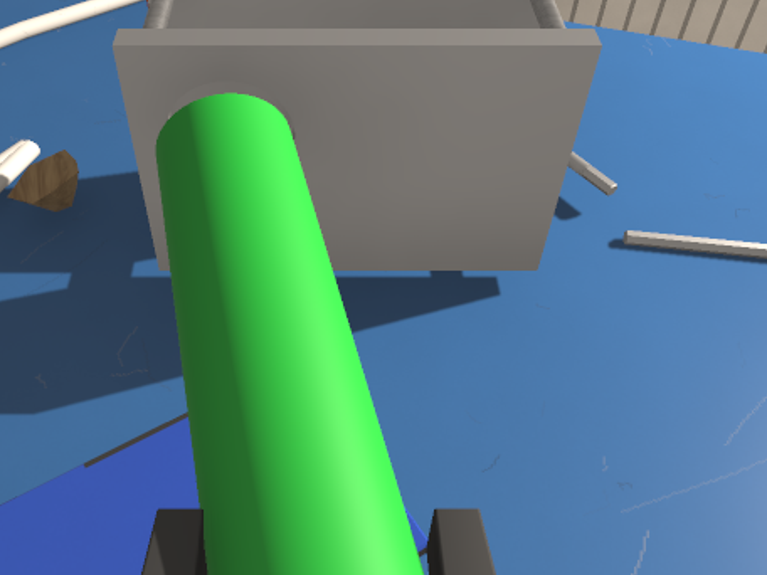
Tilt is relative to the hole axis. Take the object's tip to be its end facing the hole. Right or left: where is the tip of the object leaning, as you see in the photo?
left
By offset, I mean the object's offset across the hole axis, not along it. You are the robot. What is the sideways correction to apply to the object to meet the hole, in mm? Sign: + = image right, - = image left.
+1 mm
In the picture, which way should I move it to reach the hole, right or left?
right
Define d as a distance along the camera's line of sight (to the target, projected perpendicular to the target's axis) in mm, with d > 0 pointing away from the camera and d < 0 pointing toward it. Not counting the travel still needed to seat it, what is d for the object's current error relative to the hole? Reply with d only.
-6
